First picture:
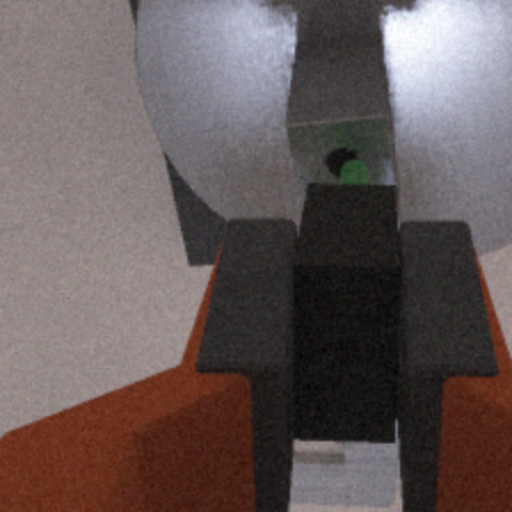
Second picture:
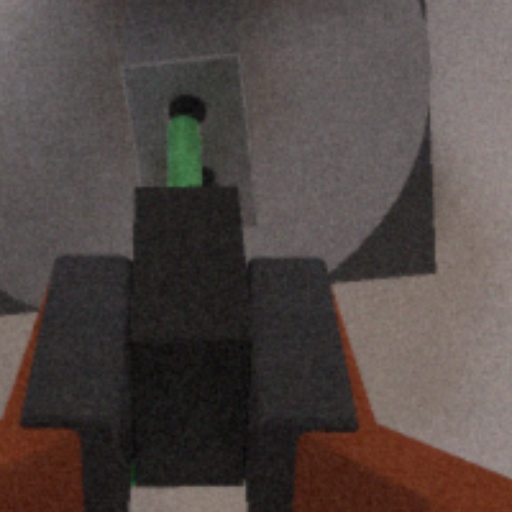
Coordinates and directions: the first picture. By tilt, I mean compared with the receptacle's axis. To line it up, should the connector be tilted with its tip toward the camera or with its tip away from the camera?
Tilt it 9.3° with its tip toward the camera.
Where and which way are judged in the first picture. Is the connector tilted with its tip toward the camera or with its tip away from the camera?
It's tilted 9.3° with its tip away from the camera.
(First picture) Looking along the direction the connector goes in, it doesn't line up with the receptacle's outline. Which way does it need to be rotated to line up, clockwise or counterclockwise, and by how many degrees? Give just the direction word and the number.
counterclockwise 7.4
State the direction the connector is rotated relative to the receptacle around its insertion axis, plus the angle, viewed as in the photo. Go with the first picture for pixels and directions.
clockwise, 7.4°
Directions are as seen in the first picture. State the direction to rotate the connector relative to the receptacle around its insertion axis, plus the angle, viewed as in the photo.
counterclockwise, 7.4°
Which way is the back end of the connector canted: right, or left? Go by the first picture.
It's canted left.
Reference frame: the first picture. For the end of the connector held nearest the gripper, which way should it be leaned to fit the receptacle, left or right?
right
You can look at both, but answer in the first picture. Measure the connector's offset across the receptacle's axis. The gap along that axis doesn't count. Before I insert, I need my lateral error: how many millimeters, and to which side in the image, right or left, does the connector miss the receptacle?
1.3 mm, right
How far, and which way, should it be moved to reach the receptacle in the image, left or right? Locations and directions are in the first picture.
1.3 mm left
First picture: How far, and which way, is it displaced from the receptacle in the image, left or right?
1.3 mm right
